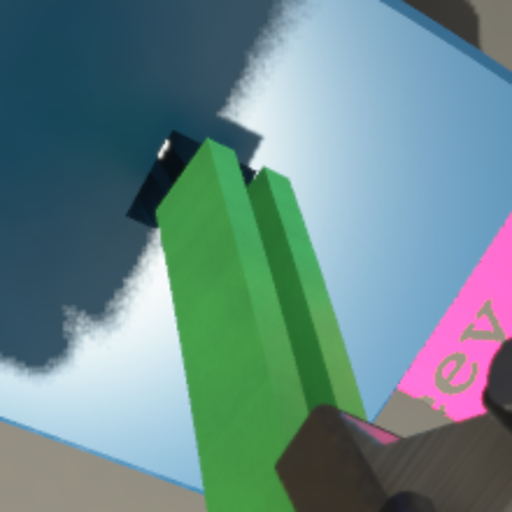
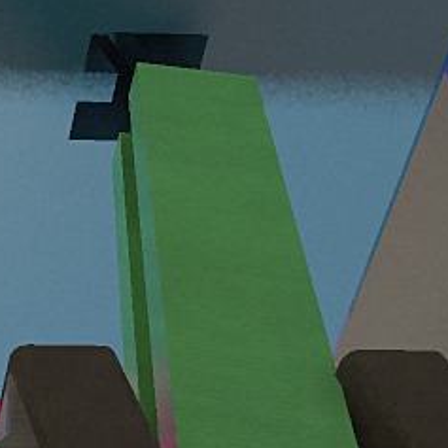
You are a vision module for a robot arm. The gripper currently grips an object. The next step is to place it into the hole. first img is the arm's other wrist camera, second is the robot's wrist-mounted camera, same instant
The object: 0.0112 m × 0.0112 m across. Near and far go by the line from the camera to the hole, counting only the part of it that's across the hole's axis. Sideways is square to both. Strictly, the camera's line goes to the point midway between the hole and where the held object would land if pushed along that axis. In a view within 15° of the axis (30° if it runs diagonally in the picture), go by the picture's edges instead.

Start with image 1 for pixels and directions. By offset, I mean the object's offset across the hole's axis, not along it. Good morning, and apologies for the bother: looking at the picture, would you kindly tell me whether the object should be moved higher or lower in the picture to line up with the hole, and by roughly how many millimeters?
Lower, by 2.3 mm
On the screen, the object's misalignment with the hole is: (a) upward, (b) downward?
(a) upward
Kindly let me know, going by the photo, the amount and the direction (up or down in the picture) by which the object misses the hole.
Up, 2.3 mm
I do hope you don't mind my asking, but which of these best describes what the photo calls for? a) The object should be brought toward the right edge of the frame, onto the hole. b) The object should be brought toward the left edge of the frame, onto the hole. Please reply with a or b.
b
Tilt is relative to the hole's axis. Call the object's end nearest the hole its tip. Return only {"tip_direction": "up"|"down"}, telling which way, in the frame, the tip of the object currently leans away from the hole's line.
{"tip_direction": "up"}
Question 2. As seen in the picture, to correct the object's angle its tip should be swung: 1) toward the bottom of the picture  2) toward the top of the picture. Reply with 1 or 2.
1
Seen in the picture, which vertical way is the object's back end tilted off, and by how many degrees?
Down, 13°
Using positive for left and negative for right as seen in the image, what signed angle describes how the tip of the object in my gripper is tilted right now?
-5°
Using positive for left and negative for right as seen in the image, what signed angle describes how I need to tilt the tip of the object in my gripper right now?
5°
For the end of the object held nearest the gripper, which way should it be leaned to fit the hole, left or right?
right
